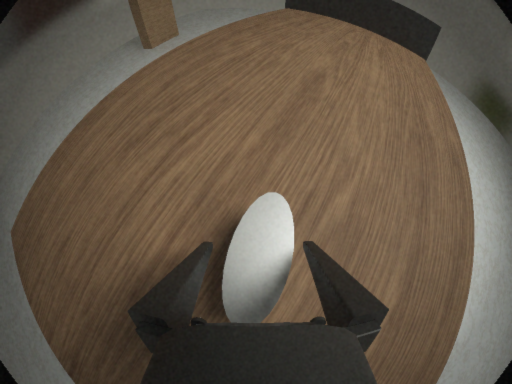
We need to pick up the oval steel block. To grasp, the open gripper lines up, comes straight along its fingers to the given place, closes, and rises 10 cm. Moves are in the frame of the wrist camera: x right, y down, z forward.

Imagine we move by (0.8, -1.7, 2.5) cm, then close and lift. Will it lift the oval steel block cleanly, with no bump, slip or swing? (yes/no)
no
